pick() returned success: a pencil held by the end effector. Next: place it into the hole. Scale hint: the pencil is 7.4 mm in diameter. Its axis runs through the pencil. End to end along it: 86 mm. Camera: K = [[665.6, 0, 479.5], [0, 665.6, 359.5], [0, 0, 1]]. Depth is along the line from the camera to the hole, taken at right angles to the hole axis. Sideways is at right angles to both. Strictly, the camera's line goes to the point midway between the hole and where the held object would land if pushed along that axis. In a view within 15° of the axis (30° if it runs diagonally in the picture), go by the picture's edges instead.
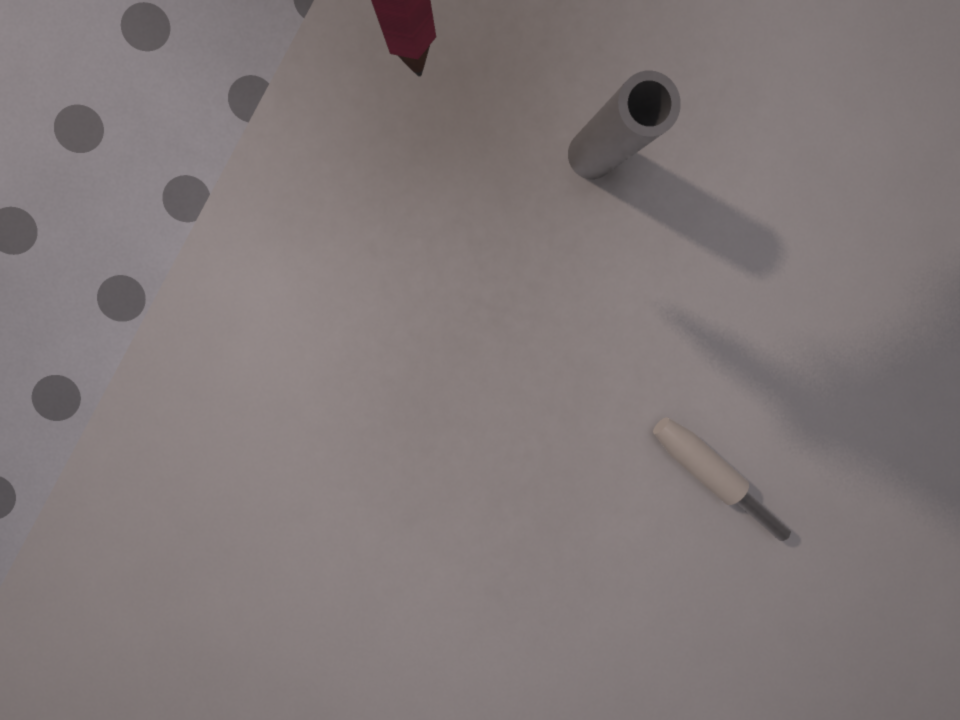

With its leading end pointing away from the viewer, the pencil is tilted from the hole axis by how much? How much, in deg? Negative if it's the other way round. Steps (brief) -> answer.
Leading end at (419, 74)
20 mm back along its center line: (404, 16)
If it were straight, that would be at (421, 15)
The difference has a component of 9.5 px toward the viewer
At about 8.21 px/mm, that's 9.5 / 8.21 = 1.2 mm
Its back end leans asin(1.2 / 20) = 3° that way, so its leading end points away from the viewer
Answer: 3
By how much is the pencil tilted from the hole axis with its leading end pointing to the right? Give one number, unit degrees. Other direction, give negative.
5
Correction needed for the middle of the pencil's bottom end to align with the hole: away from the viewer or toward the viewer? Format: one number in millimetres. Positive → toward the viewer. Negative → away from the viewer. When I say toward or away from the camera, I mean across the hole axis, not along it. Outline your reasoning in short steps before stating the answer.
Leading end at (419, 74), hole at (649, 103)
Gap along the axis ≈ 17.5 mm
Pushed straight in, it lands at (418, 109)
Its miss has a component of 132.4 px toward the viewer
Scale that way ≈ 5.53 px/mm
Offset = 132.4 / 5.53 = 23.9 mm
Answer: -23.9
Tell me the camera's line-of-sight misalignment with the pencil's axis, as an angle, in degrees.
19 degrees
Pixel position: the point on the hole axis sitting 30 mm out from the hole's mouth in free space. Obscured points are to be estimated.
(725, 36)
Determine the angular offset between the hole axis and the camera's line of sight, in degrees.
26 degrees
